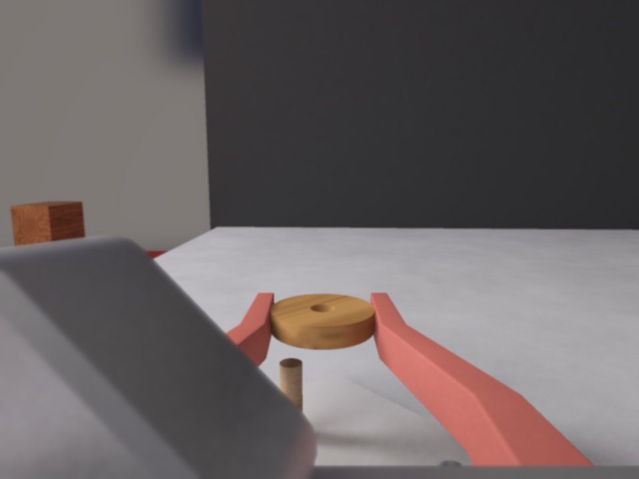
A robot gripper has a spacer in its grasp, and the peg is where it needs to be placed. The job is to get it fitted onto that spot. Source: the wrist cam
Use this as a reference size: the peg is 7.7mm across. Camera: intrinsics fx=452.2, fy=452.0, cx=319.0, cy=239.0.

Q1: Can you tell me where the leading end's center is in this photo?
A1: (322, 329)
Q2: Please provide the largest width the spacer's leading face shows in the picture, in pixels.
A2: 103 px
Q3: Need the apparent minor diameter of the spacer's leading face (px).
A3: 37 px
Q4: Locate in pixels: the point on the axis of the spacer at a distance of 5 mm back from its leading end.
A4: (322, 315)
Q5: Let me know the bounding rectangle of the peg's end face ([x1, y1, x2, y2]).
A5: [279, 358, 302, 367]
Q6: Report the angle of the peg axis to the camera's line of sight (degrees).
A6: 65°
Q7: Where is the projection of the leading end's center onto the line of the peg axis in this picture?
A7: (290, 334)
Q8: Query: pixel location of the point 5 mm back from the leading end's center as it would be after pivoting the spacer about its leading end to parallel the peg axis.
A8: (322, 315)
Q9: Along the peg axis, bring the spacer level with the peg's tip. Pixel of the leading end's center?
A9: (322, 356)
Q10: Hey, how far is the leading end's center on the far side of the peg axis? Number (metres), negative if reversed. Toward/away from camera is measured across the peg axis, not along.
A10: 0.0046
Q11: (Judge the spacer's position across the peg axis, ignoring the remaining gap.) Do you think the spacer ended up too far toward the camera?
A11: No
